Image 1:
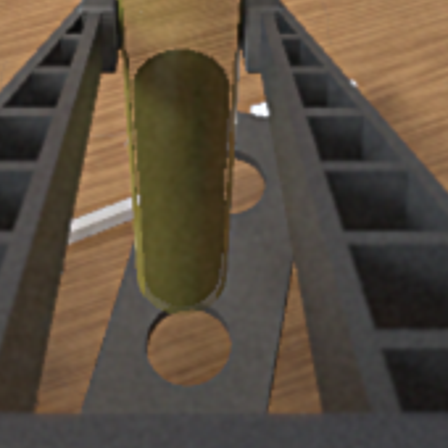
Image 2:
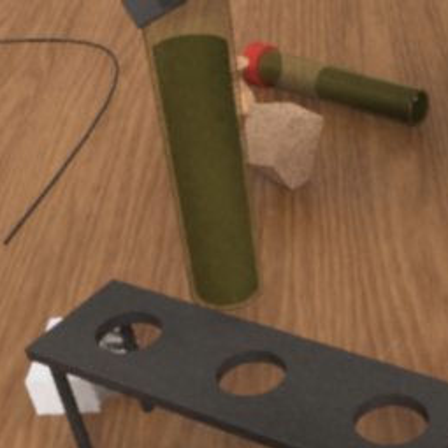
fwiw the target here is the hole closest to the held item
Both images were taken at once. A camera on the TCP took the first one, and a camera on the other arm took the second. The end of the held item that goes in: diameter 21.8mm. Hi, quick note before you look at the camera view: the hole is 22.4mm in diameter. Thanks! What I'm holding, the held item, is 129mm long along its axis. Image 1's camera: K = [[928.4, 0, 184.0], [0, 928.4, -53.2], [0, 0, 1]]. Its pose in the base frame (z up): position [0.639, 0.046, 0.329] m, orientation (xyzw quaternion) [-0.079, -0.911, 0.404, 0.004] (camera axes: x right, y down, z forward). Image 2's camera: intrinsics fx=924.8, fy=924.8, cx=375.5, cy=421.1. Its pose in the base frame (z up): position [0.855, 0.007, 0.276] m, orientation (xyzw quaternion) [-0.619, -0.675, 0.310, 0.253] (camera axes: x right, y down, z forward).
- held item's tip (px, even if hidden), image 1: (182, 273)
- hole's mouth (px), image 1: (188, 342)
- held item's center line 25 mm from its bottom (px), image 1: (181, 217)
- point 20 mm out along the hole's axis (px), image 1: (184, 305)
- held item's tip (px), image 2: (227, 292)
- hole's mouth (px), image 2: (251, 372)
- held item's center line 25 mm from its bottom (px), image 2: (216, 215)
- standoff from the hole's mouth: 30 mm
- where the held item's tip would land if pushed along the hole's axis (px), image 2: (242, 370)
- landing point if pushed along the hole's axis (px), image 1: (188, 330)

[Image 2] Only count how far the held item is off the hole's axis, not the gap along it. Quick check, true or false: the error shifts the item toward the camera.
False

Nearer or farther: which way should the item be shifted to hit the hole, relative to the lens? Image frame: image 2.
Nearer

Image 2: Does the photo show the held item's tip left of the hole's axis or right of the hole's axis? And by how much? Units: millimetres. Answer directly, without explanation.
3 mm left

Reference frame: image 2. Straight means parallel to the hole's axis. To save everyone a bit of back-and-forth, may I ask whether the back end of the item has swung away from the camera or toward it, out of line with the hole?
Away

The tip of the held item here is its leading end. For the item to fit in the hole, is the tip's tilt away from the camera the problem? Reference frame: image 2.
No
